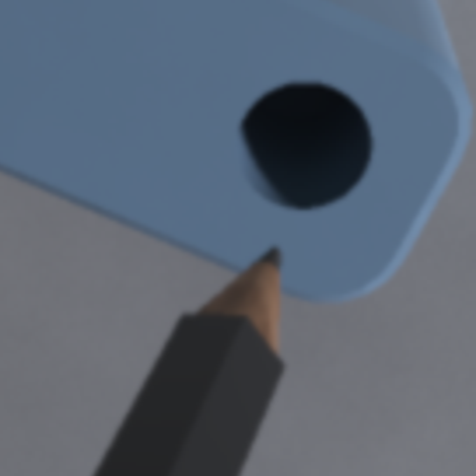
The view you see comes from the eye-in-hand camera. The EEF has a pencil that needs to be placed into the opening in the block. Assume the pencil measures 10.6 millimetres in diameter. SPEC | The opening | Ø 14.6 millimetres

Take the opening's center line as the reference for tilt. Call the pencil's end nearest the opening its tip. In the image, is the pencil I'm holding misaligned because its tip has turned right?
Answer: Yes
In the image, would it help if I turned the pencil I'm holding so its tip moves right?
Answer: No
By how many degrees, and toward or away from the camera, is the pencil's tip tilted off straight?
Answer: 4 degrees, toward the camera.
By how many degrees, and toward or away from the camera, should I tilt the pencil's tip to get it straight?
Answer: 4 degrees, away from the camera.
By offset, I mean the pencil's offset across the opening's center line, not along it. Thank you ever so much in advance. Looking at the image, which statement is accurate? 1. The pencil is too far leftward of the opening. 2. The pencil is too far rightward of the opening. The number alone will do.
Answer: 1
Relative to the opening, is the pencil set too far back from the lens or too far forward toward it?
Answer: Too far forward toward the lens, 1.4 mm.
